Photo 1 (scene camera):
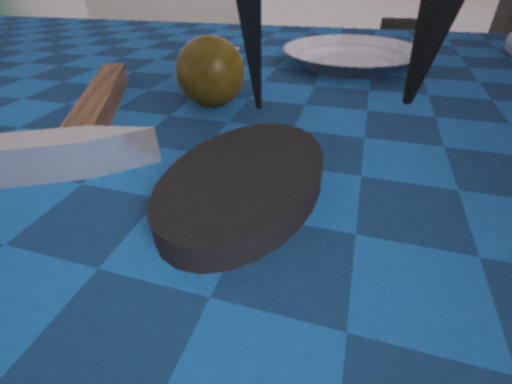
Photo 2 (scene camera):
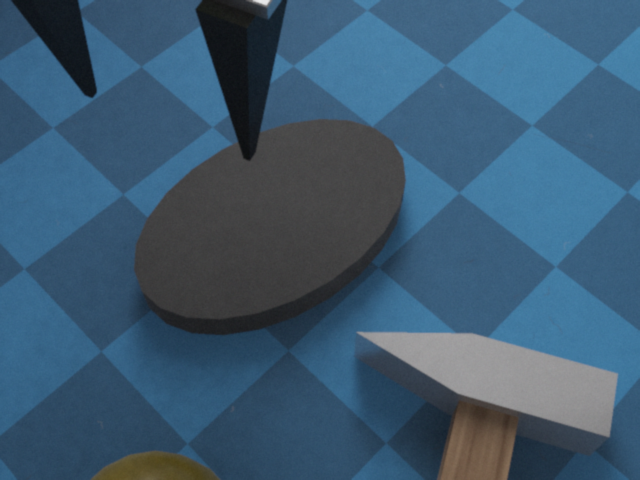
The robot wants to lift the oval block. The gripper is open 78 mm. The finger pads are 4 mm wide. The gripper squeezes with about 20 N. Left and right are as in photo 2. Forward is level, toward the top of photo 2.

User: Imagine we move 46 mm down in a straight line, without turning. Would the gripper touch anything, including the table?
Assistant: Yes
